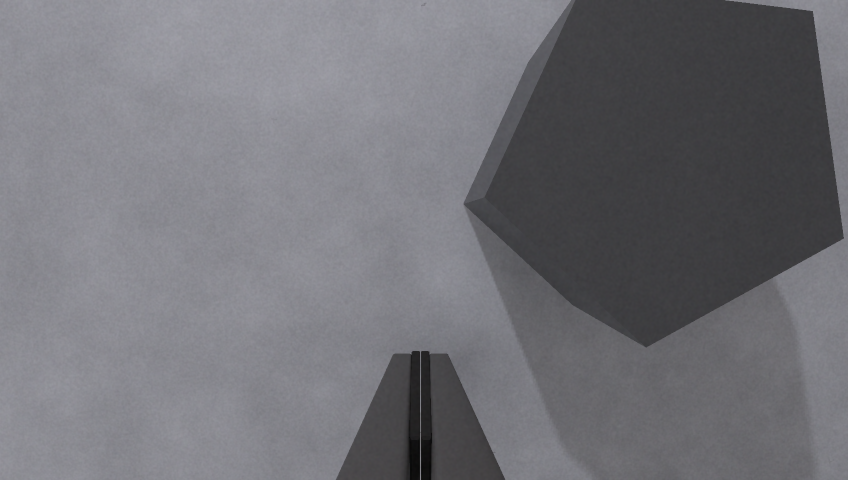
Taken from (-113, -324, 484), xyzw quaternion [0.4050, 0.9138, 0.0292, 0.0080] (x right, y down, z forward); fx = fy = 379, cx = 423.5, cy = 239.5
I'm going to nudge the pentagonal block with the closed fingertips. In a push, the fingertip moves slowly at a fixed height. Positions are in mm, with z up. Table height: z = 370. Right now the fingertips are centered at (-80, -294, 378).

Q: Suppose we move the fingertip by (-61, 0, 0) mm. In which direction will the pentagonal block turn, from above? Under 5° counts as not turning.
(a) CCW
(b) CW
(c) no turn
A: c
